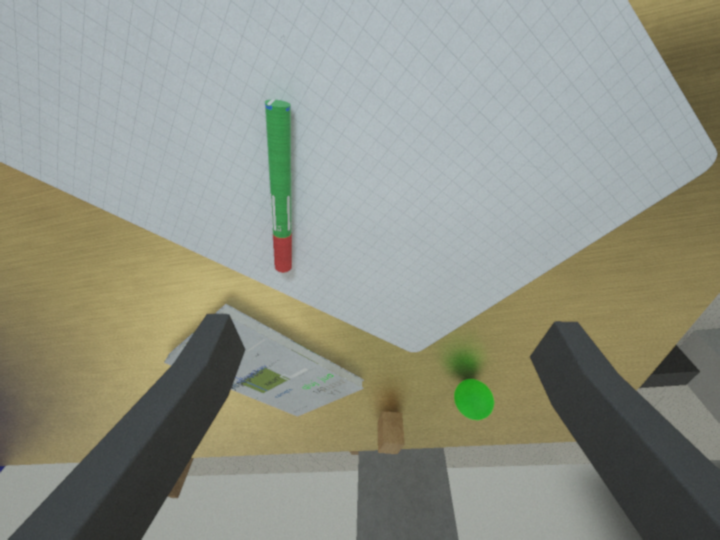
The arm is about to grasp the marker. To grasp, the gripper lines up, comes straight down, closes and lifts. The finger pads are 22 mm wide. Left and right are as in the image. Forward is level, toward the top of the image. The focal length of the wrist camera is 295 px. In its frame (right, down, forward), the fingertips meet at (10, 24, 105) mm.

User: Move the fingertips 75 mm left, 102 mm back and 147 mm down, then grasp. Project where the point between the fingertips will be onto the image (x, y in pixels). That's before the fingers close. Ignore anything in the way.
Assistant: (296, 270)

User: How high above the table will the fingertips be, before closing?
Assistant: 6 mm

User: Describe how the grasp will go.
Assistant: It's held firmly, and lifts cleanly.

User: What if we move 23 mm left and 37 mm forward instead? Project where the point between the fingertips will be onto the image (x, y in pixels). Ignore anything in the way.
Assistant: (311, 255)

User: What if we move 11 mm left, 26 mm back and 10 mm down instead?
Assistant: (359, 352)

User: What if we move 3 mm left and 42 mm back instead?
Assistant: (376, 391)

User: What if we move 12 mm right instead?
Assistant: (421, 337)
